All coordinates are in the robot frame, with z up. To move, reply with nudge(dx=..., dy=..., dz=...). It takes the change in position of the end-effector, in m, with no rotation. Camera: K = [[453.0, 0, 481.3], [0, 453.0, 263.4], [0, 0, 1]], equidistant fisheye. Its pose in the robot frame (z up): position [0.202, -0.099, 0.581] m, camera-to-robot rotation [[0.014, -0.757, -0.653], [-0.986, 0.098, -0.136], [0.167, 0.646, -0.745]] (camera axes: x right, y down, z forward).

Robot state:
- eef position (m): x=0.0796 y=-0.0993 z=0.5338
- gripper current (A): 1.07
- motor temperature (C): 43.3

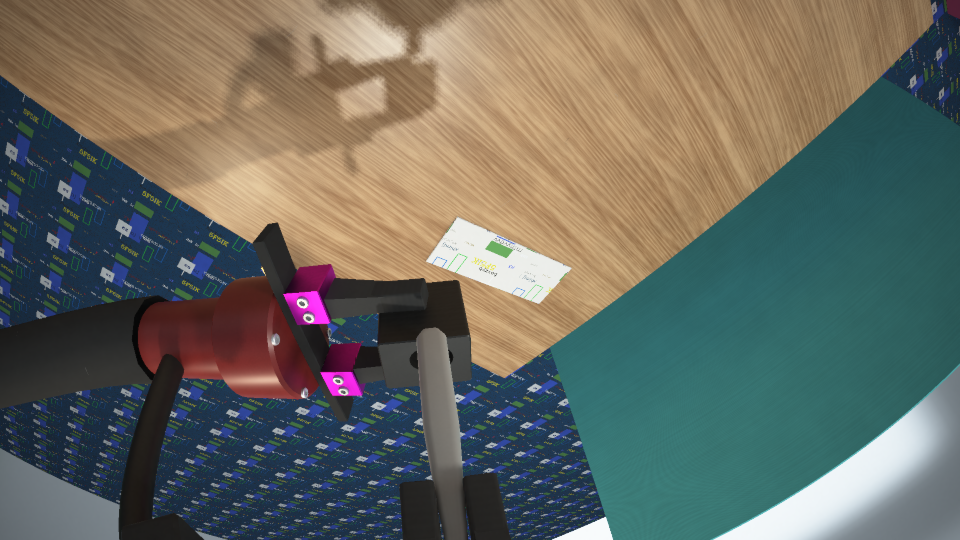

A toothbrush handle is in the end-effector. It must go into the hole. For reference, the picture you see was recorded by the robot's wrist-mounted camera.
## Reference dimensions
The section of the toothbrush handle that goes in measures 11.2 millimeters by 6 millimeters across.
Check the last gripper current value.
1.07 A

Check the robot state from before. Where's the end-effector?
x=0.0796 y=-0.0993 z=0.5338

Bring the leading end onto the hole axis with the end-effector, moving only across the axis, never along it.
nudge(dx=-0.0155, dy=0.0008, dz=0.0019)
